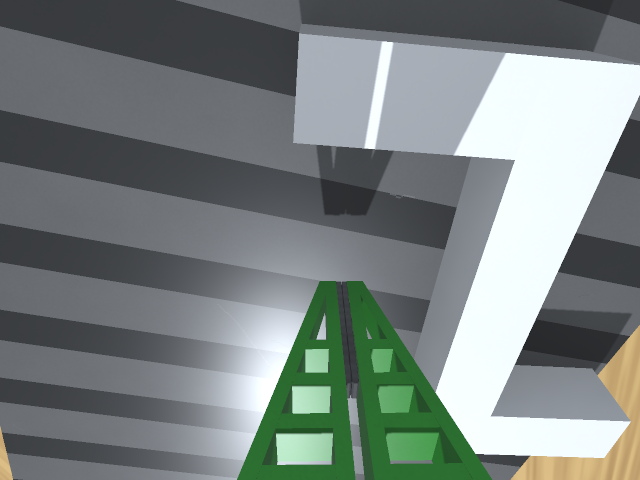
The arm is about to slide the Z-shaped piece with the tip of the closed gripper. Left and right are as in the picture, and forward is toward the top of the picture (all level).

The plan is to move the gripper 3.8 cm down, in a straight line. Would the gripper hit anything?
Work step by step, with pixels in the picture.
Path of the gripper's tip: [340, 288] to [334, 227]
Height above the table: 1.6 cm to -2.2 cm
After 1.6 cm, a finger hits the table at [342, 253].
Answer: Yes
